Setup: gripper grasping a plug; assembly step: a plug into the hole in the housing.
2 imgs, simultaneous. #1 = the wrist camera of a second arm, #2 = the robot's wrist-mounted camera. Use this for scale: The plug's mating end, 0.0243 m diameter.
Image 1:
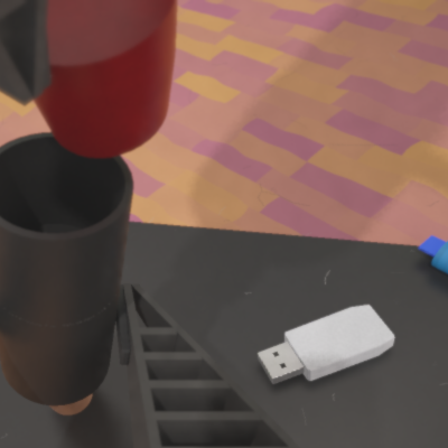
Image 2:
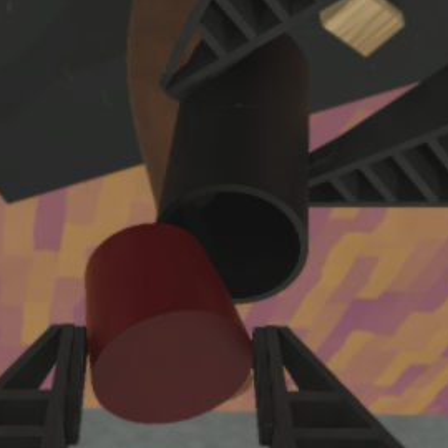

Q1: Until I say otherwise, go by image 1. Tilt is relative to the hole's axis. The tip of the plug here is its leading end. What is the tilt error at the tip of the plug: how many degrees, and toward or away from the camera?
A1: 14° away from the camera
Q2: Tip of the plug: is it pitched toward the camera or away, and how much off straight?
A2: Away, 14°
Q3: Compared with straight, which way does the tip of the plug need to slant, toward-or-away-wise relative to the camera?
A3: Toward the camera
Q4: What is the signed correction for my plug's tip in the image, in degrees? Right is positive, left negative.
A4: -11°
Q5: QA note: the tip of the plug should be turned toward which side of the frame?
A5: Left
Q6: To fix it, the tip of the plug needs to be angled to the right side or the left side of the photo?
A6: It needs to be angled to the left side.
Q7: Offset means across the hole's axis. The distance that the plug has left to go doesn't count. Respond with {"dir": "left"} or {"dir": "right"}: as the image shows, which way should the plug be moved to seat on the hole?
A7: {"dir": "left"}
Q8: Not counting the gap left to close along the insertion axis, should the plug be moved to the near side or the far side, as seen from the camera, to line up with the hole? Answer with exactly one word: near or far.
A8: near
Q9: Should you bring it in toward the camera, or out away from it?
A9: In toward the camera
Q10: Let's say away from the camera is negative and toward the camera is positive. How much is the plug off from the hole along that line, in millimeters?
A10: -11 mm
